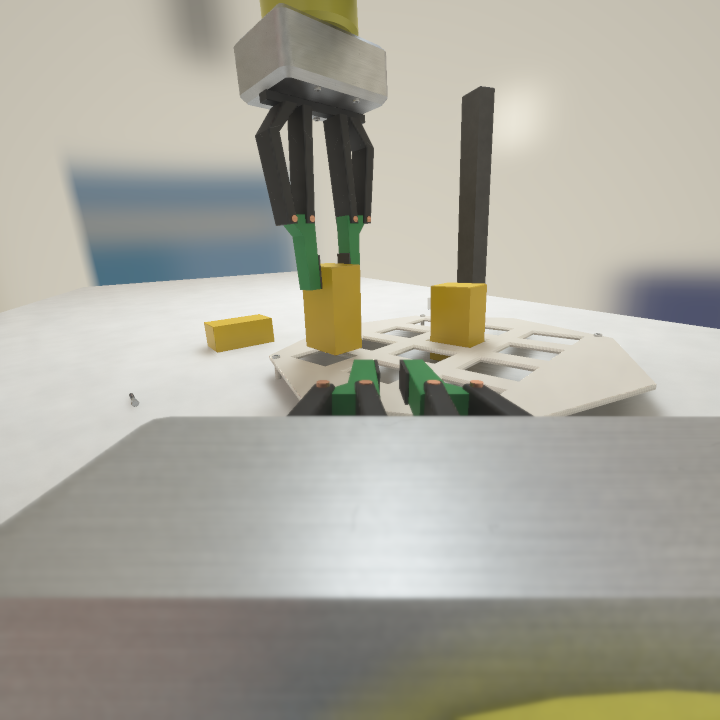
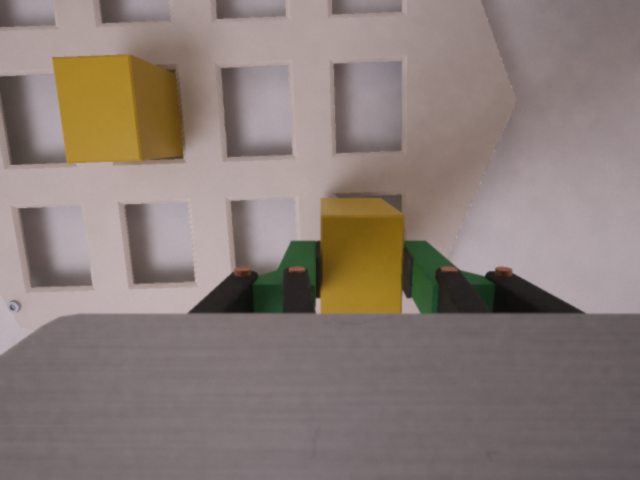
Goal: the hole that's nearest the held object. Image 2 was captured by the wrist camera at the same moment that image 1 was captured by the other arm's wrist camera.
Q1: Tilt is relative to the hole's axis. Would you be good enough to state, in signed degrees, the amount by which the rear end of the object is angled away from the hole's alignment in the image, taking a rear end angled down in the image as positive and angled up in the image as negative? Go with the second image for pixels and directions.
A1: -2°
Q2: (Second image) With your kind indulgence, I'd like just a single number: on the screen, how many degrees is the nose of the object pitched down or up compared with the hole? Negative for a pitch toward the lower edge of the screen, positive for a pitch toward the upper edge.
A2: -2°
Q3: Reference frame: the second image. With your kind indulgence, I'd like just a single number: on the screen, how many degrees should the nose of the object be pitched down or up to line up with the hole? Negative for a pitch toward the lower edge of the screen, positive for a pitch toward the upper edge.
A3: +2°
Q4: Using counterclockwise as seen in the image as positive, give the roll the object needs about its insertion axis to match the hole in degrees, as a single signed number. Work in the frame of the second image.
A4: 2
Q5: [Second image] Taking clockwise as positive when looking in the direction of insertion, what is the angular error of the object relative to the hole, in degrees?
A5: 2°
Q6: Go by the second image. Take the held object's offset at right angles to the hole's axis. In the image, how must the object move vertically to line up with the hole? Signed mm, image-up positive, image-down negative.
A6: -1 mm
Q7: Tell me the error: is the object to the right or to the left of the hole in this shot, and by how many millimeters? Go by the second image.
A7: To the left, 11 millimeters
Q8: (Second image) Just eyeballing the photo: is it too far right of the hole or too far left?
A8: It's too far left.
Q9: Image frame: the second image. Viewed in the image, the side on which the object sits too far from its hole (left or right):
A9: Left
